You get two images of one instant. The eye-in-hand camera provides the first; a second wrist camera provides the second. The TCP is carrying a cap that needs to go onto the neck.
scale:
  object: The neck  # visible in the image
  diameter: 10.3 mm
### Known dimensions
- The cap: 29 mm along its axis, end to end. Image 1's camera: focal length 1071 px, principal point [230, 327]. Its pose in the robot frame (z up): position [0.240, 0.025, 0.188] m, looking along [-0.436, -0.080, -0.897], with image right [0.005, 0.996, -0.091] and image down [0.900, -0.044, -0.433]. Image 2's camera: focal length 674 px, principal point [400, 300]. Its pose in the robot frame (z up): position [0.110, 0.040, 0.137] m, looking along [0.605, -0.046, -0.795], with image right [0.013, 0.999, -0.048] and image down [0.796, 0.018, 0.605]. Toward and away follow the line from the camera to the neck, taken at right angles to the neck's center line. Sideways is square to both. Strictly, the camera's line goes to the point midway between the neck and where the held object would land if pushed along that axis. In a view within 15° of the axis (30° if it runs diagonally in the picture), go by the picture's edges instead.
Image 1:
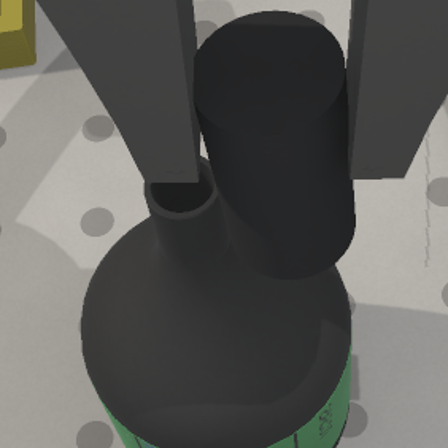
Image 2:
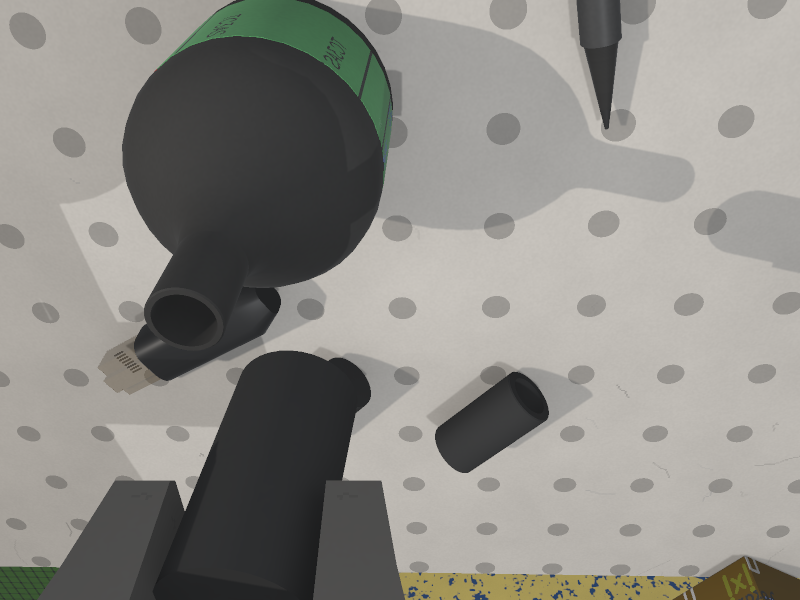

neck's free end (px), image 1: [182, 185]
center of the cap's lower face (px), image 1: [292, 225]
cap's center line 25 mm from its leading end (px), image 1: [270, 98]
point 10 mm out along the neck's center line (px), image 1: [171, 139]
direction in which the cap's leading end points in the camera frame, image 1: [0.14, 0.43, 0.89]
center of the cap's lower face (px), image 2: [298, 393]
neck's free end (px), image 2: [184, 321]
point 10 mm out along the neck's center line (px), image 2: [157, 376]
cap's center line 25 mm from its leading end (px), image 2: [244, 572]
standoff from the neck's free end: 3.4 mm
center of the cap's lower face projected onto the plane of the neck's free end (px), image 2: [302, 375]
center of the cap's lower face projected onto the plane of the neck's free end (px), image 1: [293, 239]
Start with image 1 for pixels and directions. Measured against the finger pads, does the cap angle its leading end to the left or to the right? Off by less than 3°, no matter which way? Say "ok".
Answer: right
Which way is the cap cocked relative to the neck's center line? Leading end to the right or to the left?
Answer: right
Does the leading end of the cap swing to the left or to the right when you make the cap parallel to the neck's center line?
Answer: left
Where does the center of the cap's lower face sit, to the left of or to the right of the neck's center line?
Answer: right
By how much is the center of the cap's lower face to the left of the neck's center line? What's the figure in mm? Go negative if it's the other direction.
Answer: -12.9
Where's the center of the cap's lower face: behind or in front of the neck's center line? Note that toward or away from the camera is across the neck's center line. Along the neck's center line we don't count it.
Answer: in front
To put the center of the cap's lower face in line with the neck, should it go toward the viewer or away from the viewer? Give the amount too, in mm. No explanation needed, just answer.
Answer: away, 10.7 mm
